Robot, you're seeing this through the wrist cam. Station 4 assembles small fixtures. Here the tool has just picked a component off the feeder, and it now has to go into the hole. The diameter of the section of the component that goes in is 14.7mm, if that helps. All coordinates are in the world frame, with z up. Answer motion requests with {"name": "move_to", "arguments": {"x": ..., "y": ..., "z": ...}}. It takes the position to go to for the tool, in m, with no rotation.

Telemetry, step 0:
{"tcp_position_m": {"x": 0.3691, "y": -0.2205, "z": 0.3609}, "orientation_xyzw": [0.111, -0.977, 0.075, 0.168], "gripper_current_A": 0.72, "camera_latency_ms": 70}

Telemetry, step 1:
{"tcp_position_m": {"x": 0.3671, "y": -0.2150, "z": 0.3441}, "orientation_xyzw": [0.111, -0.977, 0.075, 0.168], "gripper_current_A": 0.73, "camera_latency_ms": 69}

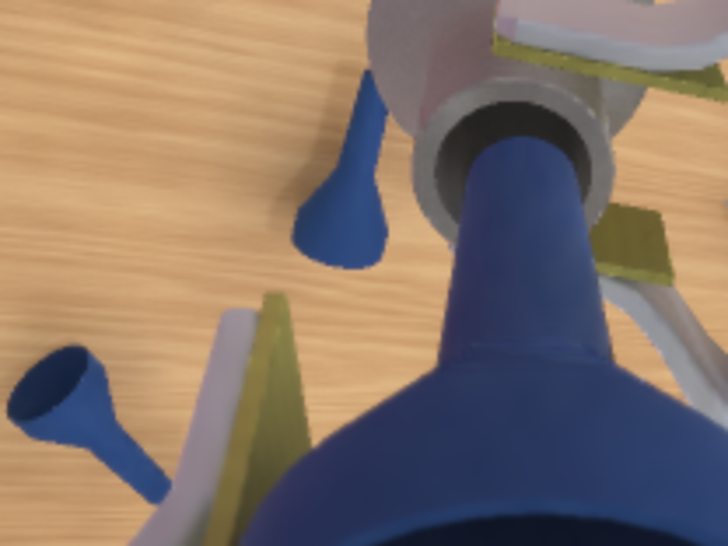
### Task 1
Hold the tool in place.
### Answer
{"name": "move_to", "arguments": {"x": 0.3671, "y": -0.2150, "z": 0.3441}}

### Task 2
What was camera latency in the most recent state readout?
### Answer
69 ms
